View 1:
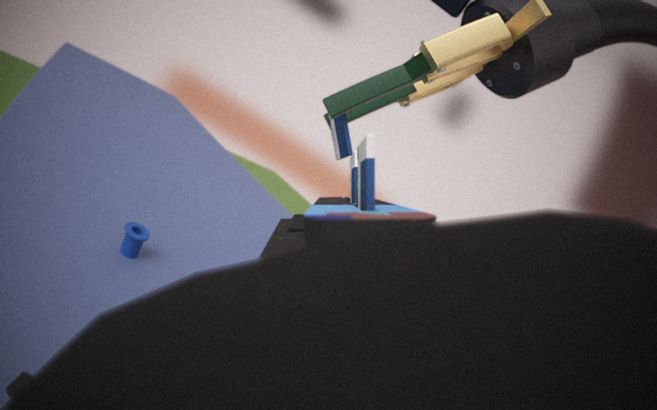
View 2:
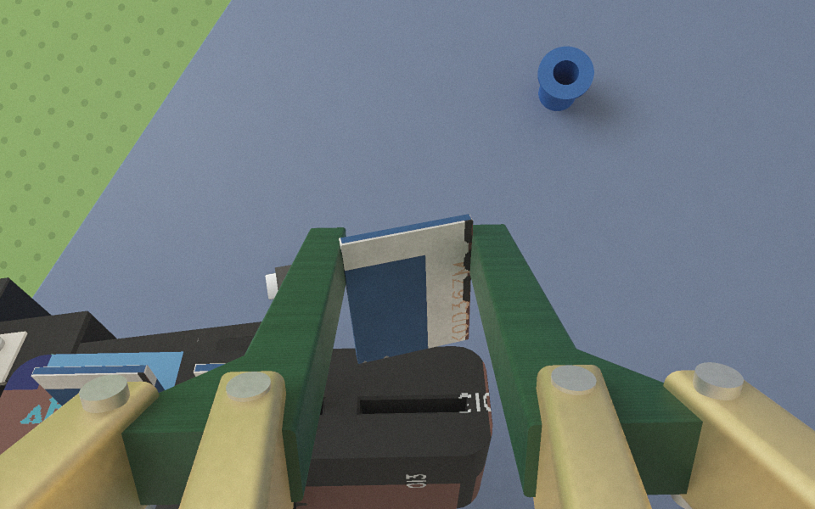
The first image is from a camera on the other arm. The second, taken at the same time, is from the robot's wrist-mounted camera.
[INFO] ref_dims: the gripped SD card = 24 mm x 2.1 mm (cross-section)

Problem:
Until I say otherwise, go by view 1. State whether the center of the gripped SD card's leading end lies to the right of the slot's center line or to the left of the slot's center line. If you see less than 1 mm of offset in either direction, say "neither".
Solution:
left
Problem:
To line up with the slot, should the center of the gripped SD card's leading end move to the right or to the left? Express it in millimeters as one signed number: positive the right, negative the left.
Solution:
2.5
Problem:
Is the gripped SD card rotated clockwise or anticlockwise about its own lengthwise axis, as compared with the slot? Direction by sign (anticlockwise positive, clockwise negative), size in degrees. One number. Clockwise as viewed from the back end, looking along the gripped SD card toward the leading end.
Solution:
14
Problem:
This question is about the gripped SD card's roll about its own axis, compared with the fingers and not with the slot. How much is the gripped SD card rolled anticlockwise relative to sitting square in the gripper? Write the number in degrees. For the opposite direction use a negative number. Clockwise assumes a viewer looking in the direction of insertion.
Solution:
14
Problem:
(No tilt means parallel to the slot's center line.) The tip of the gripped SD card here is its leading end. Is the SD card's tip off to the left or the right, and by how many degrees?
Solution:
The right, 10°
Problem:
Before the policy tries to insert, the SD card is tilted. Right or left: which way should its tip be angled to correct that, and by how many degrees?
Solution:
Left, 10 degrees
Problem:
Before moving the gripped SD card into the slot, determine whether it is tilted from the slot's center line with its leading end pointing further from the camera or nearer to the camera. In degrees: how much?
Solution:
2 deg further
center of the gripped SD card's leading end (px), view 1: (344, 157)
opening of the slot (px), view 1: (348, 198)
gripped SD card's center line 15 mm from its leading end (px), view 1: (339, 129)
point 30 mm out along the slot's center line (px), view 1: (348, 141)
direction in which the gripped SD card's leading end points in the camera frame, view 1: [0.17, 0.98, 0.08]
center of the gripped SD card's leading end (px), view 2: (413, 348)
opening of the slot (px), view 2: (413, 404)
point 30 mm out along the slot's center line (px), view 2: (412, 335)
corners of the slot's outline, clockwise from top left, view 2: (359, 398), (466, 396), (468, 410), (359, 412)
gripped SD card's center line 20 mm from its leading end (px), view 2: (409, 278)
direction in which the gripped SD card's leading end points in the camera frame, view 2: [0.04, 0.77, 0.64]
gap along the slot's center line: 21.1 mm
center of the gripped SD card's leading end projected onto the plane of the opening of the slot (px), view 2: (413, 394)
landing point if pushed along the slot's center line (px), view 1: (344, 198)
